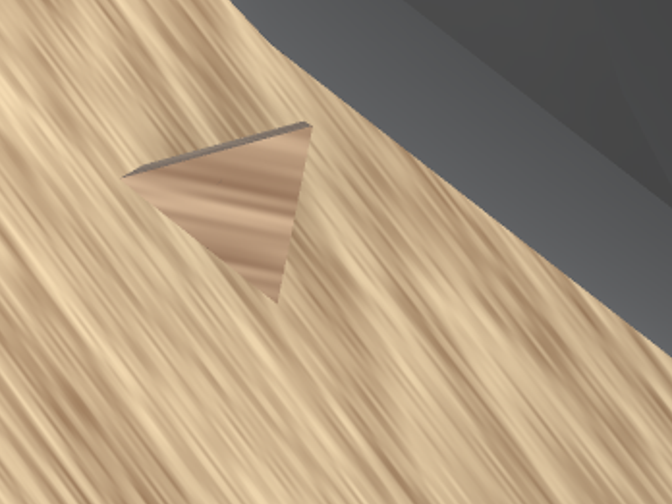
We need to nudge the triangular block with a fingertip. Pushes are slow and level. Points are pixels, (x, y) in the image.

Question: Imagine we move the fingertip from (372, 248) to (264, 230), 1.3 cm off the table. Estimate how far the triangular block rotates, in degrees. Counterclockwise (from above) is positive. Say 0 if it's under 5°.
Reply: -29
